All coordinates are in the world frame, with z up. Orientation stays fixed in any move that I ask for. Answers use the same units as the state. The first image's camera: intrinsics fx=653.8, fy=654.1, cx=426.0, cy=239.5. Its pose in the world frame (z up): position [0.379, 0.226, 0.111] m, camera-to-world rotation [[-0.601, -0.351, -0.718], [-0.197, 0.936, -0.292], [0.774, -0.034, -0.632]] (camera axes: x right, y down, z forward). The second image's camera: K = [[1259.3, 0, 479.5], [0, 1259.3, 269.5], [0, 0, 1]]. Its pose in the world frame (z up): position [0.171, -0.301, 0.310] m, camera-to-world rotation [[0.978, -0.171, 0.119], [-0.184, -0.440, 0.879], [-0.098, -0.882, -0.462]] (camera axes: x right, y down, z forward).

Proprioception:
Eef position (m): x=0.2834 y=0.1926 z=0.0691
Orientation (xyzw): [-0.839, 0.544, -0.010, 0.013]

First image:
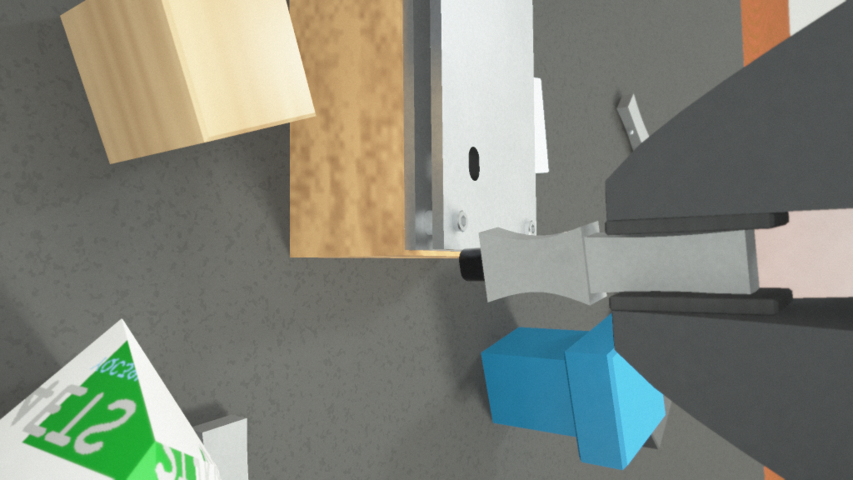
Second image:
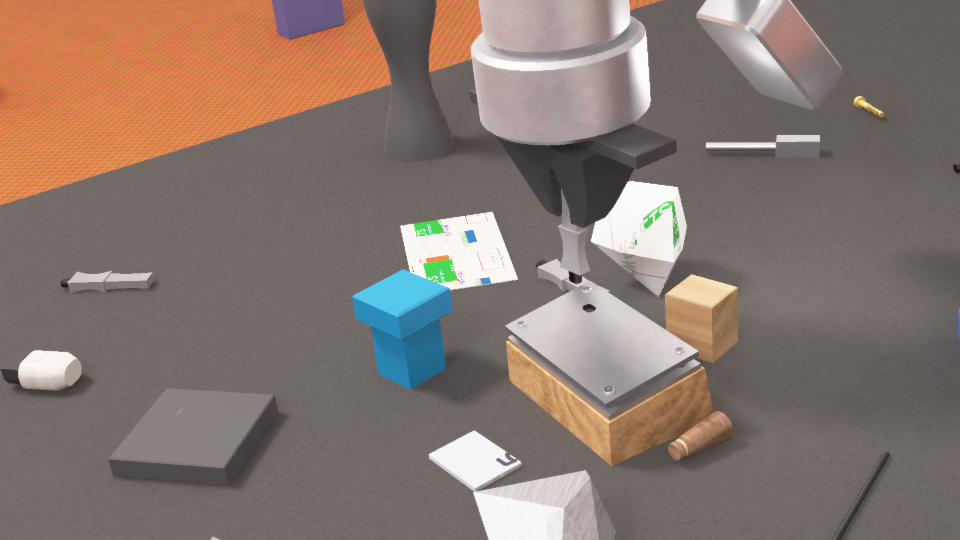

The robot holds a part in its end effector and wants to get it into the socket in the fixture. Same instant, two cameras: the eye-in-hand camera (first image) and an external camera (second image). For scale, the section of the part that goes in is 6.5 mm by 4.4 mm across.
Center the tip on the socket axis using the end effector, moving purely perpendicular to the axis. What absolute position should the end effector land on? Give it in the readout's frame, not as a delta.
x=0.2836 y=0.1707 z=0.0681

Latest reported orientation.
[-0.839, 0.544, -0.010, 0.013]
